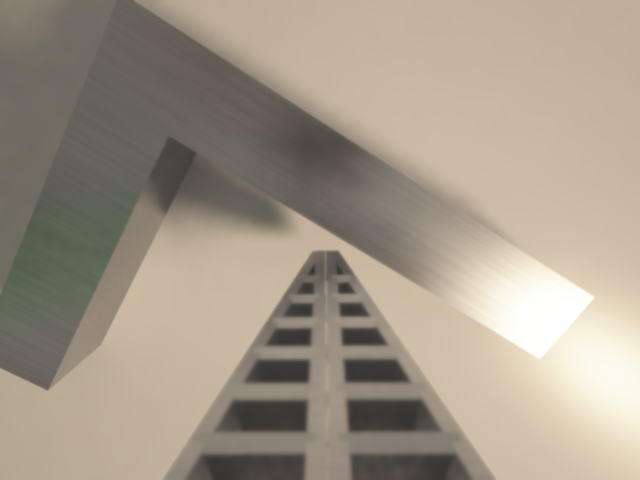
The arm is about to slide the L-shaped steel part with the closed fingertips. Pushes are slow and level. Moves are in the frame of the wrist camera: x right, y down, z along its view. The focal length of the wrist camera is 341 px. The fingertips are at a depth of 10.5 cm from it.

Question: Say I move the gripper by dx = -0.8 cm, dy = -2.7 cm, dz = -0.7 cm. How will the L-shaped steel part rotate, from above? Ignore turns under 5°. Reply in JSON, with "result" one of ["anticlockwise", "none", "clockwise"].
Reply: {"result": "anticlockwise"}
